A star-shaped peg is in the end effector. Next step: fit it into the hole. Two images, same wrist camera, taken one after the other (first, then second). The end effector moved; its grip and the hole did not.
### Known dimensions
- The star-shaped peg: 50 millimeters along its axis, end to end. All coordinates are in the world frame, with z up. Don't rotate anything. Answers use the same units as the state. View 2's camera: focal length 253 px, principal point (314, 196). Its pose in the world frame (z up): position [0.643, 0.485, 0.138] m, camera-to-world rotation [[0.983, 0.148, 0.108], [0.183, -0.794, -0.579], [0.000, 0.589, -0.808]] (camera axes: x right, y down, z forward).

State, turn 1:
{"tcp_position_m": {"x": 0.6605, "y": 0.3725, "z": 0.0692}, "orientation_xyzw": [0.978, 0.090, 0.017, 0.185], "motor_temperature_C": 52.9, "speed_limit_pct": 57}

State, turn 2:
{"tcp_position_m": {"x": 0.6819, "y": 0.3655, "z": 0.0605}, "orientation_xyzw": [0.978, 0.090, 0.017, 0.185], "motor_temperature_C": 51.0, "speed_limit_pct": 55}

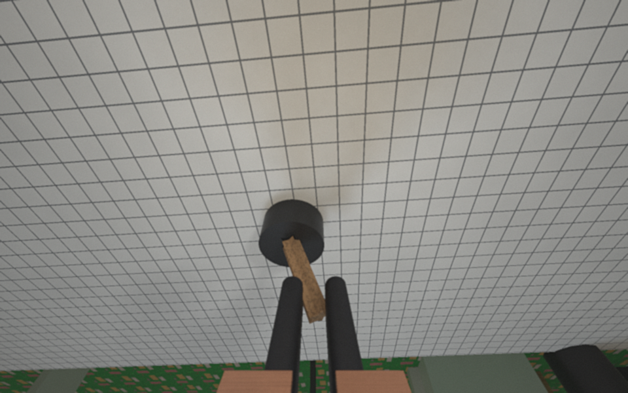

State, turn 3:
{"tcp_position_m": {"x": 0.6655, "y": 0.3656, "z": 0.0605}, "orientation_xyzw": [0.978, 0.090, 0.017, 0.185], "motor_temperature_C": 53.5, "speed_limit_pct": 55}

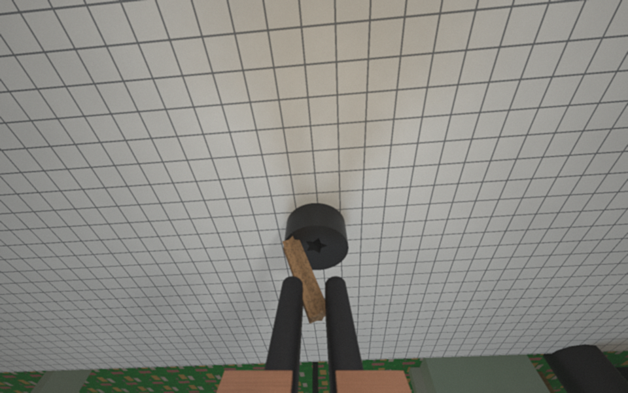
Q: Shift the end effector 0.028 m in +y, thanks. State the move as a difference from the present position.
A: {"x": 0.0000, "y": 0.0280, "z": 0.0000}
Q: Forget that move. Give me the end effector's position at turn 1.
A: {"x": 0.6605, "y": 0.3725, "z": 0.0692}
